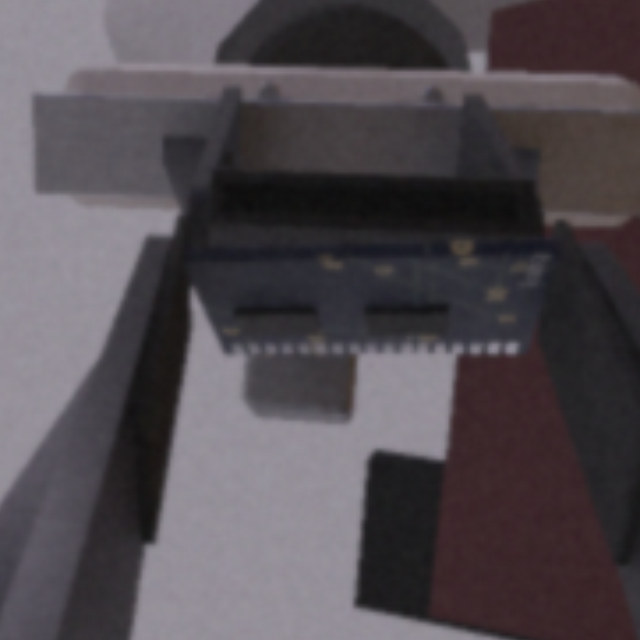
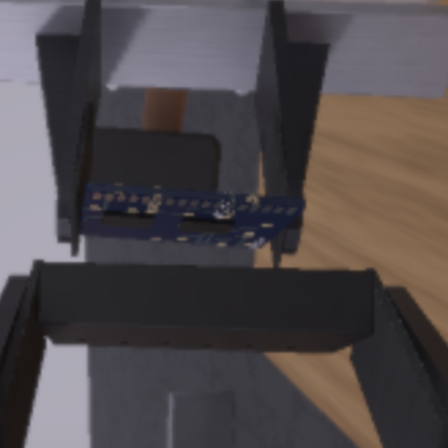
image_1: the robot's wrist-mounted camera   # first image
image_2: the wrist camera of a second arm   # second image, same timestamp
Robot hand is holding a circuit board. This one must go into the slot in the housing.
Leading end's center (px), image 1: [371, 348]
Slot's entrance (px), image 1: [370, 200]
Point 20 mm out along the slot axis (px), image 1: [383, 123]
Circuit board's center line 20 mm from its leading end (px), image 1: [367, 288]
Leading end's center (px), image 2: [196, 194]
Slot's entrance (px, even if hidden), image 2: [192, 323]
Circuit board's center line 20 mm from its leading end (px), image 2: [178, 225]
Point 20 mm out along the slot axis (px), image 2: [184, 339]
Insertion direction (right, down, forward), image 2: [-0.06, -0.13, -0.99]
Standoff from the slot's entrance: 0.0035 m
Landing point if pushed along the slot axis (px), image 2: [198, 188]
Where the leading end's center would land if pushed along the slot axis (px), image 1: [369, 357]

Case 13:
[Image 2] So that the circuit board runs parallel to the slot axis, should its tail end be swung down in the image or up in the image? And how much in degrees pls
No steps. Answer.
0 degrees

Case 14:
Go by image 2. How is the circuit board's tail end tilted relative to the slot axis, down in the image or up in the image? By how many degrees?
0 degrees

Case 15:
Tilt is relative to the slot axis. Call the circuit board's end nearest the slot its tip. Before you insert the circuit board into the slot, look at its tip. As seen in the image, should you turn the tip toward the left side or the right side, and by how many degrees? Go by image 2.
The left side, 6 degrees

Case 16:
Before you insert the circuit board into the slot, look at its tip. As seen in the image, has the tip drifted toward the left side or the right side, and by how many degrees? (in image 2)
The right side, 6 degrees

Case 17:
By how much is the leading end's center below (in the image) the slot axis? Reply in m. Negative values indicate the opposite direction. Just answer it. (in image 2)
-0.0215
